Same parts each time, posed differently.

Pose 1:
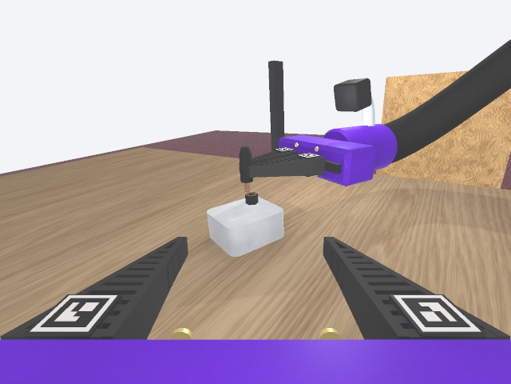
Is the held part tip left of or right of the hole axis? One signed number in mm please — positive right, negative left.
-3.9

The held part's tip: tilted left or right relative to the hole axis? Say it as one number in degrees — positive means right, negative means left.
-1.2

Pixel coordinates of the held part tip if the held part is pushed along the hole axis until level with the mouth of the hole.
(247, 191)

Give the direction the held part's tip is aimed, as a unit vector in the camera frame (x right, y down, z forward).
[0.04, 0.94, 0.33]

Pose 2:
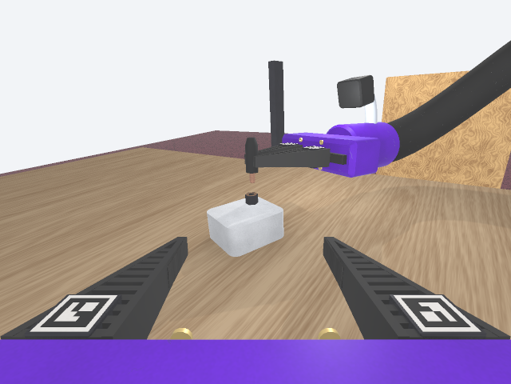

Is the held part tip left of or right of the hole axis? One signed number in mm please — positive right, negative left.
+1.8

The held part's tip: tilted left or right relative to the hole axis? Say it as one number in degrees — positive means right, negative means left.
-2.1

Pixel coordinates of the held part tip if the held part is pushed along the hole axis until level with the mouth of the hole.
(253, 190)

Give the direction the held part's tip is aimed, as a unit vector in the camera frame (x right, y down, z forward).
[0.02, 0.96, 0.29]

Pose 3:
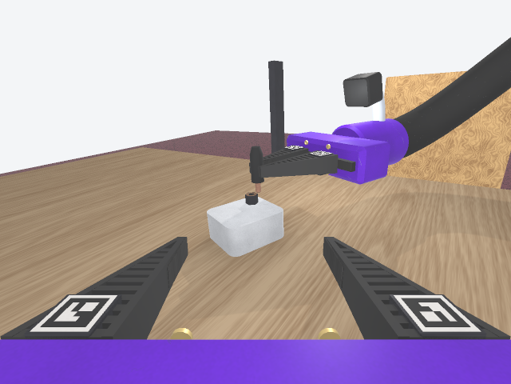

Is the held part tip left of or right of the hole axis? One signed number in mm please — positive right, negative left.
+7.0

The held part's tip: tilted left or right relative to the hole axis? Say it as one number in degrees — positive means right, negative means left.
0.0

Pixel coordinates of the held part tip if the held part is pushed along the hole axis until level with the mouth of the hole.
(258, 193)

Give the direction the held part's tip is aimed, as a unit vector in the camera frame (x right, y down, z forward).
[0.06, 0.94, 0.35]

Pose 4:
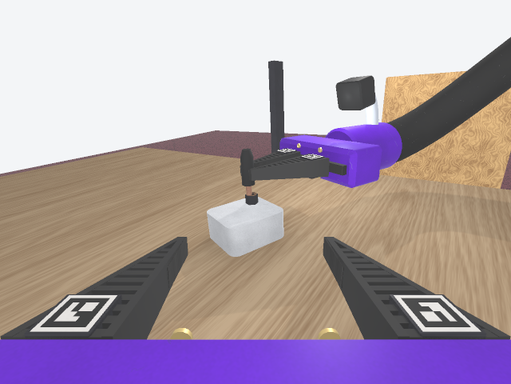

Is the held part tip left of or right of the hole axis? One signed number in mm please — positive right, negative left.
-2.2

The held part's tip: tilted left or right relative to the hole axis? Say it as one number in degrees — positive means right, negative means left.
-0.4

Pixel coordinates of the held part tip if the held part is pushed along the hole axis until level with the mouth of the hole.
(249, 195)

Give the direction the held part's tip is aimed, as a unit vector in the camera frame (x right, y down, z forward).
[0.05, 0.94, 0.34]

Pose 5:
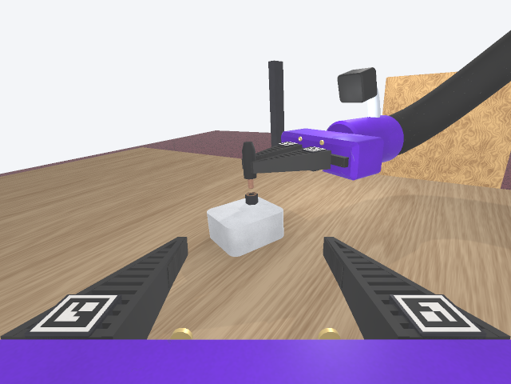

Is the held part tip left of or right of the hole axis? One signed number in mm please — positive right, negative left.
0.0

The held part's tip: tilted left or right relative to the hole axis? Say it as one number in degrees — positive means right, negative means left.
-0.2

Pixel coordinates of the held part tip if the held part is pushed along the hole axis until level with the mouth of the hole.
(251, 194)

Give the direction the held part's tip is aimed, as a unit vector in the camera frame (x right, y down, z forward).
[0.05, 0.93, 0.35]

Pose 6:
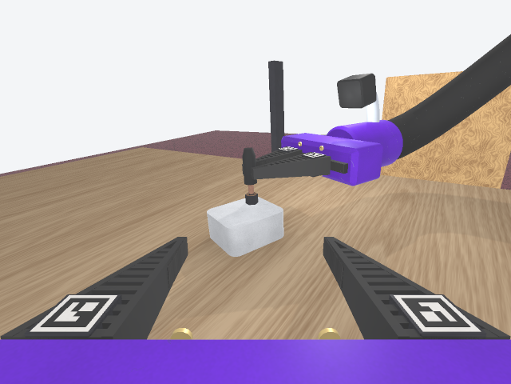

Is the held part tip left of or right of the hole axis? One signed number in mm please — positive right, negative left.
0.0

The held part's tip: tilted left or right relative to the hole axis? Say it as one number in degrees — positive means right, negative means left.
0.0

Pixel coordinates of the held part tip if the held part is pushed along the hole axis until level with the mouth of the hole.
(251, 194)

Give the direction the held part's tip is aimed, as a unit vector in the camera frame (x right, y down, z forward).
[0.06, 0.94, 0.35]

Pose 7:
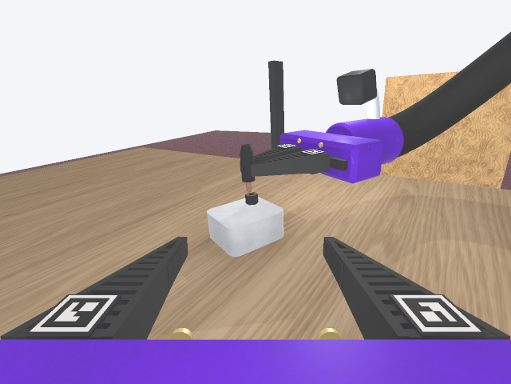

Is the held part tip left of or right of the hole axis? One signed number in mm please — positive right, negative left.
-1.9

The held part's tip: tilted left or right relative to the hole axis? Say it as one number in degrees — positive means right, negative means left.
0.0

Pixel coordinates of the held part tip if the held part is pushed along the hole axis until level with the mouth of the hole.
(249, 195)

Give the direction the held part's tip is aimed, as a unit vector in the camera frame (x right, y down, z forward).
[0.06, 0.94, 0.35]

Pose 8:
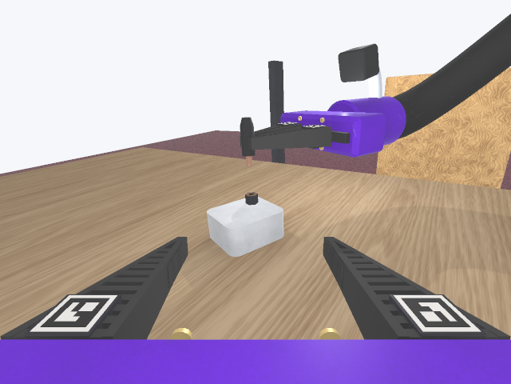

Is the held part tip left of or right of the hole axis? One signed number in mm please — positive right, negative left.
-0.1

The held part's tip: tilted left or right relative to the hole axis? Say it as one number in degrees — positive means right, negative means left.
0.0

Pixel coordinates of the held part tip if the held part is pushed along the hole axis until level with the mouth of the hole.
(251, 194)

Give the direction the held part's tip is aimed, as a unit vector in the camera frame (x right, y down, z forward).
[0.06, 0.94, 0.35]
